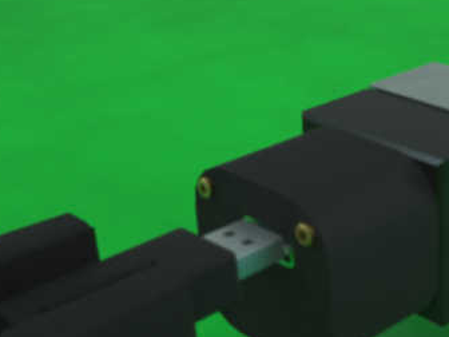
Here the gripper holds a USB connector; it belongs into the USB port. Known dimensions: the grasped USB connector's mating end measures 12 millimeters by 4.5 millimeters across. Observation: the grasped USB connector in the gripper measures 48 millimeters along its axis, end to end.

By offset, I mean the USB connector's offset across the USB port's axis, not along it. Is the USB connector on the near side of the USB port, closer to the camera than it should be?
Yes
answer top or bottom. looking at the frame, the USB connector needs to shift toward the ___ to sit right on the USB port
bottom
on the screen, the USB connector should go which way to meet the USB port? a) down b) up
a
